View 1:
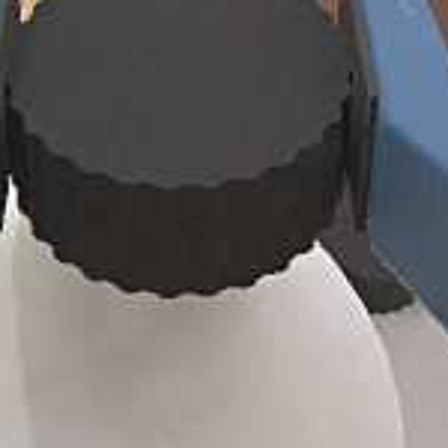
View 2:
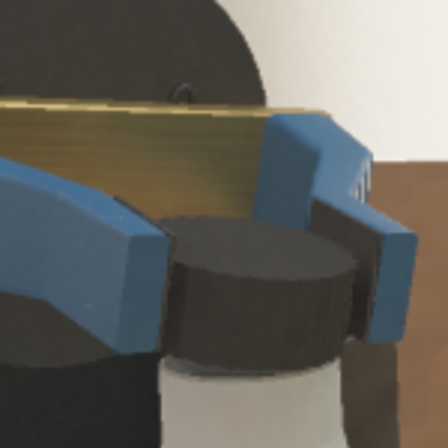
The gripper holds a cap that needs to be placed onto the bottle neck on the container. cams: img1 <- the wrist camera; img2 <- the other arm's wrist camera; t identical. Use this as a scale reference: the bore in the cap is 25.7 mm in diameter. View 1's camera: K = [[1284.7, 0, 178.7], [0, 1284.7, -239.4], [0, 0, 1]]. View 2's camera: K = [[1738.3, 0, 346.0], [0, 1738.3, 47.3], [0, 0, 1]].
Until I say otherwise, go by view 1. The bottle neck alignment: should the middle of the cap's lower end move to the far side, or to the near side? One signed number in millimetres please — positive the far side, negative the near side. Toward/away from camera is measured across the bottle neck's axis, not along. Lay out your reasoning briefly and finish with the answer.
View 1: lower end at (178, 161), bottle neck at (158, 167)
View 2: lower end at (233, 332), bottle neck at (249, 356)
Let g be the gap along the axis, d the offset away from view 1's camera, and s the offset to the right in view 1
s ≈ 1.7 mm
In view 1 it looks 0.9 mm out along the axis: 0.59 g + 0.8 d - 0.01 s = 0.9
In view 2 it looks 3.2 mm out along the axis: 0.97 g - 0.22 d - 0.07 s = 3.2
Solving: g = 3.2 mm, d = -1.2 mm
Answer: 1.2
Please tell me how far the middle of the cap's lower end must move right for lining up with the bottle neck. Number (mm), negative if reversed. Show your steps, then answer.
Lower end at (178, 161), bottle neck at (158, 167)
Gap along the axis ≈ 3.2 mm
Pushed straight on, it lands at (174, 181)
Its miss has a component of 18.3 px right
Scale that way ≈ 10.63 px/mm
Offset = 18.3 / 10.63 = 1.7 mm
Answer: -1.7
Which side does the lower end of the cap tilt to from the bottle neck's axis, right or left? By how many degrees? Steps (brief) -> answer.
Lower end at (178, 161)
10 mm back along its center line: (178, 77)
If it were straight, that would be at (192, 91)
The difference has a component of 16.5 px left
At about 11.35 px/mm, that's 16.5 / 11.35 = 1.5 mm
Its tail end leans asin(1.5 / 10) = 9° that way, so its lower end points right
Answer: right, 9°
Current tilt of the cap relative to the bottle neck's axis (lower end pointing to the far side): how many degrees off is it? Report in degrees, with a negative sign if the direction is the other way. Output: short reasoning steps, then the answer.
If it were straight, the cap would be seen about 37° from end-on
It's seen about 45° from end-on
Its tail end leans 45 - 37 = 8° to the far side, so its lower end points to the near side
Answer: -8
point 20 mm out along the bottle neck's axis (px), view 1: (185, 24)
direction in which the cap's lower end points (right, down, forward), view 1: [0.00, 0.89, 0.46]
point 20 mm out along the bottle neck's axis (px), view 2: (241, 210)
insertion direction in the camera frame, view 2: [0.04, 1.00, 0.07]
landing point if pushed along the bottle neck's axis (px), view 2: (234, 355)
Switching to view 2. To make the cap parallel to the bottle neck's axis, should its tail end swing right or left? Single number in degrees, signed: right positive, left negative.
-10
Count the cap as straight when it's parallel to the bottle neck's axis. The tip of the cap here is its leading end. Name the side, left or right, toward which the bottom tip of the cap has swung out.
left
